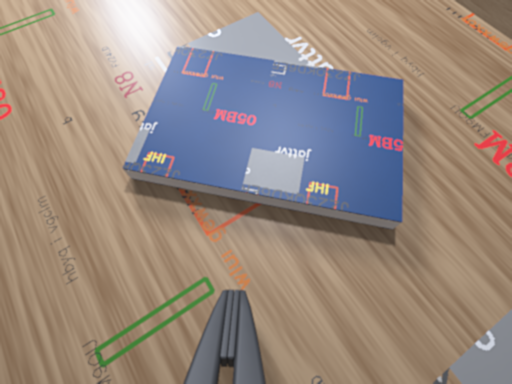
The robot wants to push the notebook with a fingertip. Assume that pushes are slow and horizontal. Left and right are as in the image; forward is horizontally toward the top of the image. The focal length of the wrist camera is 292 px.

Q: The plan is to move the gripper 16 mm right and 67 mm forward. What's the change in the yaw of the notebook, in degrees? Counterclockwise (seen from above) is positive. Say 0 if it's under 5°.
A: 0

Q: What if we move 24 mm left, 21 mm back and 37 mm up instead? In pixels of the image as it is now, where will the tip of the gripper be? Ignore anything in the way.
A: (139, 359)

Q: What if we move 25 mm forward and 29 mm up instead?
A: (230, 215)

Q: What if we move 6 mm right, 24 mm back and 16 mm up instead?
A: (245, 361)
